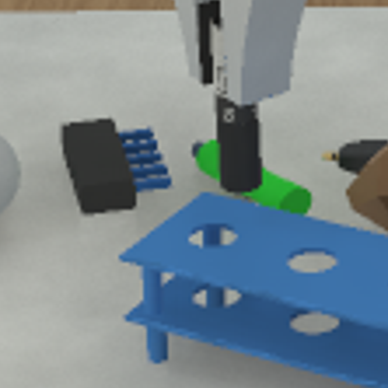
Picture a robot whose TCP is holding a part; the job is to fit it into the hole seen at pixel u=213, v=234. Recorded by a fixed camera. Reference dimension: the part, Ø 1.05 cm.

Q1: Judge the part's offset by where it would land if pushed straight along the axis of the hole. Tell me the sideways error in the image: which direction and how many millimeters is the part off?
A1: Right, 7.6 mm
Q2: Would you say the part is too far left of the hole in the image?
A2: No
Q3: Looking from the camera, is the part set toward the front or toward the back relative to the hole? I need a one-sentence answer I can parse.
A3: It is set toward the back.
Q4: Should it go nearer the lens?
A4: Yes
